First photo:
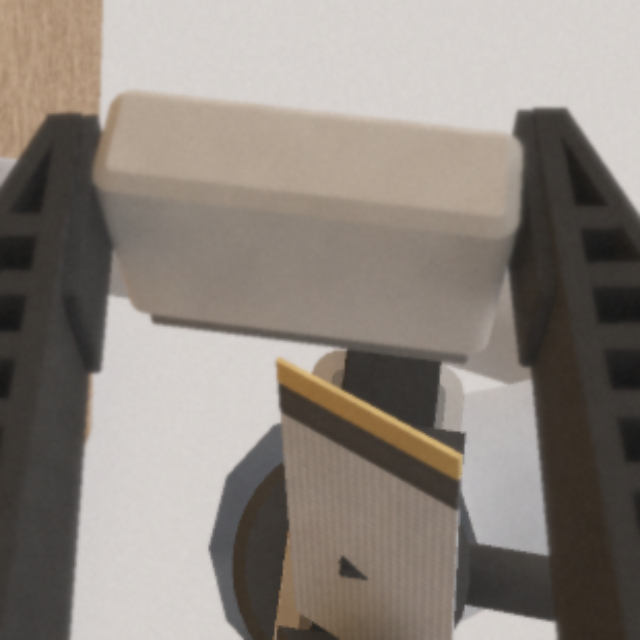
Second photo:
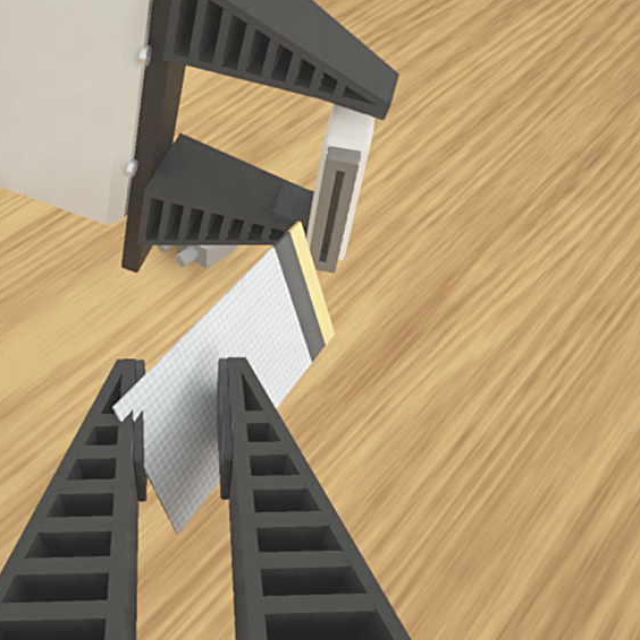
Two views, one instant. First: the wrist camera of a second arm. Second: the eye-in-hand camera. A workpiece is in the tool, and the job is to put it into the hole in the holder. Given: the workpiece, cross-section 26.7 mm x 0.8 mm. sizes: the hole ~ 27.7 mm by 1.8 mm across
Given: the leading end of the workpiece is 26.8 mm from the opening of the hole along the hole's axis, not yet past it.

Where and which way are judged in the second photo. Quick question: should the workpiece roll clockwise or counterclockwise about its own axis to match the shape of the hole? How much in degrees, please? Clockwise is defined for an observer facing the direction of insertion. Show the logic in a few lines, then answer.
Across its tip, its midline runs from (299, 223) to (332, 332)
Matched to the hole, that would run from (327, 229) to (306, 325)
So it's rolled about 27° counterclockwise
Answer: Clockwise, 27 deg
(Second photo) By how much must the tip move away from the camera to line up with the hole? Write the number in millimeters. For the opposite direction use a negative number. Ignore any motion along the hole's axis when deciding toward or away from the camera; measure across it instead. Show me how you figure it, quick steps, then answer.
The second photo: tip at (316, 280), hole at (330, 220)
The first photo: tip at (365, 405), hole at (312, 311)
Let g be the gap along the axis, d the offset away from the second photo's camera, and s the offset to the right in the second photo
s ≈ 0.0 mm
In the second photo it looks 12.3 mm out along the axis: 0.64 g + 0.77 d = 12.3
In the first photo it looks 6.1 mm across the axis (right is positive): -0.99 d + 0.14 s = 6.1
Solving: g = 26.6 mm, d = -6.2 mm
Answer: 6.2
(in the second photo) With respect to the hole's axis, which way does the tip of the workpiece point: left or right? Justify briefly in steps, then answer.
Tip at (316, 280)
50 mm back along its center line: (171, 446)
If it were straight, that would be at (265, 498)
The difference has a component of 103.3 px left
At about 6.37 px/mm, that's 103.3 / 6.37 = 16.2 mm
Its tail end leans asin(16.2 / 50) = 19° that way, so its tip points right
Answer: Right
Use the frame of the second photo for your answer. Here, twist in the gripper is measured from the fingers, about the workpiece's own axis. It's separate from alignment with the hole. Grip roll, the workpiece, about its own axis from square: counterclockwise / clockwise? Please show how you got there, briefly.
Across its tip, its midline runs from (299, 223) to (332, 332)
Square in the fingers, that would run from (324, 227) to (309, 326)
So it's rolled about 24° counterclockwise
Answer: Counterclockwise
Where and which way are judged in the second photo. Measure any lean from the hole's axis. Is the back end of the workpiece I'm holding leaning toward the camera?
Yes.
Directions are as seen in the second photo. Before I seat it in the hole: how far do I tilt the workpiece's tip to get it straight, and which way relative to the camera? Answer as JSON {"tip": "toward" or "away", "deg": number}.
{"tip": "toward", "deg": 4}
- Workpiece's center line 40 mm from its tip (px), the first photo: (369, 593)
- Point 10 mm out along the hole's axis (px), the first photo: (313, 347)
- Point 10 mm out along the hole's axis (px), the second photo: (324, 248)
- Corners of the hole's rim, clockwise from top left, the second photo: (336, 171), (344, 172), (325, 263), (318, 262)
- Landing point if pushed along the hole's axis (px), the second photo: (335, 199)
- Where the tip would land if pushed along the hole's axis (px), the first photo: (371, 317)
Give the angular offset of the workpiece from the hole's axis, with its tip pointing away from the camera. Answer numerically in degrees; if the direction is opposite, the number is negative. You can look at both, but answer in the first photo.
19
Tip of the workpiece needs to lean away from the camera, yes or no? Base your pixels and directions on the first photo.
No
